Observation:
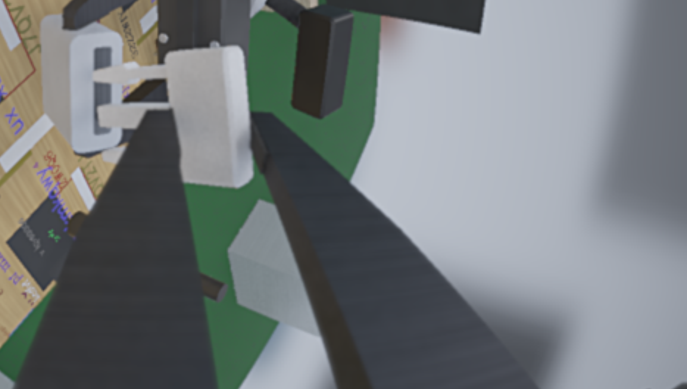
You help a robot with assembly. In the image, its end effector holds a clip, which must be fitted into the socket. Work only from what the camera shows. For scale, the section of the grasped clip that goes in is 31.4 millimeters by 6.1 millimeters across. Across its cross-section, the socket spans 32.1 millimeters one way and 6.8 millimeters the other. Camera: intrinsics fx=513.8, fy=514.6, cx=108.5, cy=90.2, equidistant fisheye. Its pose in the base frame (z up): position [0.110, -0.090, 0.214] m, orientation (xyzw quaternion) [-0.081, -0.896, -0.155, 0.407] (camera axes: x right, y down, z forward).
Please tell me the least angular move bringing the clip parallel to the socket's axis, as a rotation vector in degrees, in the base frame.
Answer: [-14, 23, 7]
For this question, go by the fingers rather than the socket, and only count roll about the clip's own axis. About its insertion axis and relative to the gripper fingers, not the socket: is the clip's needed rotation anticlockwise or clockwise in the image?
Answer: clockwise
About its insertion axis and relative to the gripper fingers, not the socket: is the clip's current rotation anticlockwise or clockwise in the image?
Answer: anticlockwise
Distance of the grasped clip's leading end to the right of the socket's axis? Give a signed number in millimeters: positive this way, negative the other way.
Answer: -5.8
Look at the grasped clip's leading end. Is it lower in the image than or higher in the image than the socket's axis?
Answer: lower
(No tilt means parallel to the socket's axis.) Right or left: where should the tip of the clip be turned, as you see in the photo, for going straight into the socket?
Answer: right
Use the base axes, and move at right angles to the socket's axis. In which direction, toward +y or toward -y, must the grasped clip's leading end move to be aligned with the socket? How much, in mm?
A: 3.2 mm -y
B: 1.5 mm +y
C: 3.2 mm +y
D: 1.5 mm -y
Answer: D
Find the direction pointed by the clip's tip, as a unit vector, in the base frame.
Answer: [-0.04, 0.25, -0.97]
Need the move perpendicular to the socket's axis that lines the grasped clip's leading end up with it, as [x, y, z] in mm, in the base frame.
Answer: [-5.2, -1.5, 2.6]
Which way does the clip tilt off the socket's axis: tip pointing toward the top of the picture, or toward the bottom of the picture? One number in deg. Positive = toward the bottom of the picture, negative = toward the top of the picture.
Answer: 15
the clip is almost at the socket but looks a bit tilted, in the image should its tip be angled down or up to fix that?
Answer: its tip should be angled up.
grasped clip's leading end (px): (104, 115)
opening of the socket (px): (102, 92)
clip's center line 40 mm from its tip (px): (210, 116)
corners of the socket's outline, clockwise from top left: (93, 47), (112, 45), (111, 133), (93, 136)
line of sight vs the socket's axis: 29 degrees
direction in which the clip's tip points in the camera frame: [-0.70, 0.02, 0.72]
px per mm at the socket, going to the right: 2.7
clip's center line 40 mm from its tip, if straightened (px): (165, 171)
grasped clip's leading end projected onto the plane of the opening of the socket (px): (86, 98)
